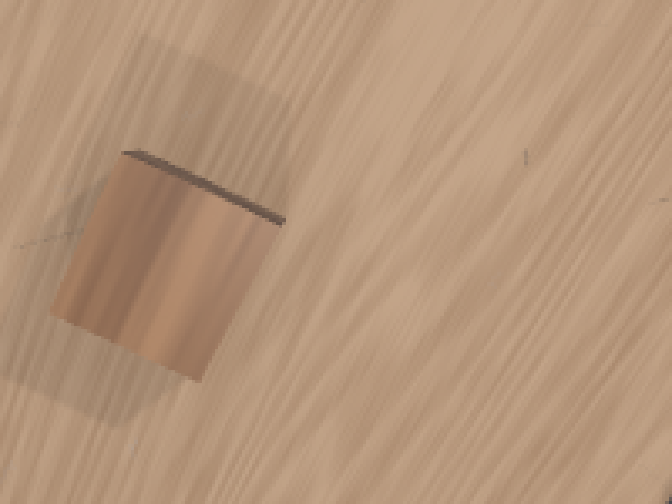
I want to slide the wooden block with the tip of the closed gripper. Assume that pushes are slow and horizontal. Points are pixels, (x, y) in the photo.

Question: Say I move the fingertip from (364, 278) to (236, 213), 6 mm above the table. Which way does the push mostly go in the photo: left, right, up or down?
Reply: left

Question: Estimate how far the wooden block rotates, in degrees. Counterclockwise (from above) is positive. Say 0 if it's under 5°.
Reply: 29
